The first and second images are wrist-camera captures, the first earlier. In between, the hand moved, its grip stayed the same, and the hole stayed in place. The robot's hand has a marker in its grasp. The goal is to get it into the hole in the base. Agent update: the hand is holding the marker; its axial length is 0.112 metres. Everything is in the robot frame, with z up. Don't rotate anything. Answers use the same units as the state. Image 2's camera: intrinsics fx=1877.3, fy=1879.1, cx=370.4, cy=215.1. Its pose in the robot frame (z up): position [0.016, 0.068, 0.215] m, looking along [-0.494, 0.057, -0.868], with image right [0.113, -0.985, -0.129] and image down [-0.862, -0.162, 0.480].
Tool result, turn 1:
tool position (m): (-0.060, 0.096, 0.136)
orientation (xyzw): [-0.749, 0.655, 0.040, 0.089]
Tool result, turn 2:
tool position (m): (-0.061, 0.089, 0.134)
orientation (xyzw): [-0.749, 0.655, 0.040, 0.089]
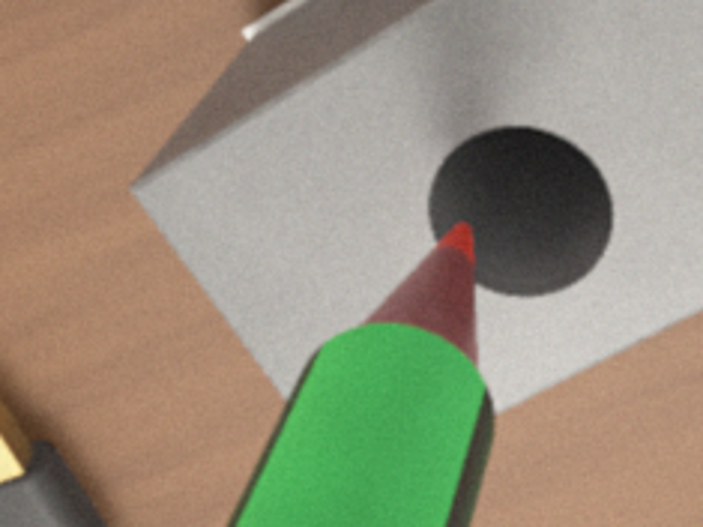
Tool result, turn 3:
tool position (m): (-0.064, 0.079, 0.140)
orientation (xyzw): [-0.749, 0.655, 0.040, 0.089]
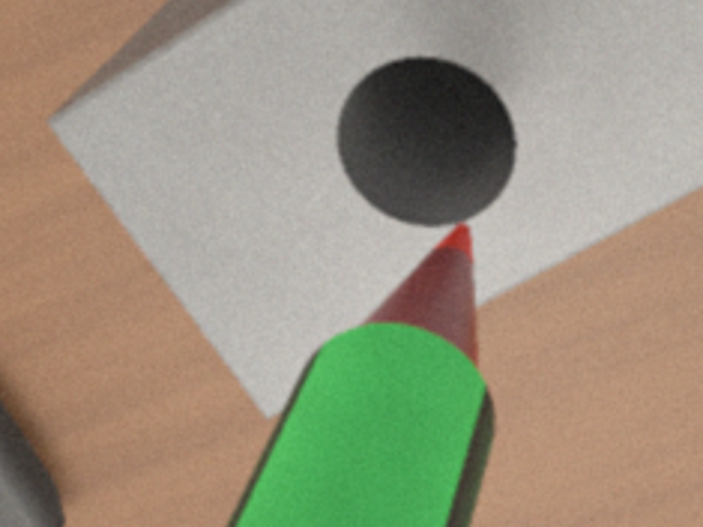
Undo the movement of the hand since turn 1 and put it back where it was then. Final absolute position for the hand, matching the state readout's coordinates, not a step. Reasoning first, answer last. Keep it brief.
Now at (-0.064, 0.079, 0.140)
Move by (0.004, 0.017, -0.004)
x: -0.064 + 0.004 = -0.060
y: 0.079 + 0.017 = 0.096
z: 0.140 - 0.004 = 0.136
Answer: (-0.060, 0.096, 0.136)
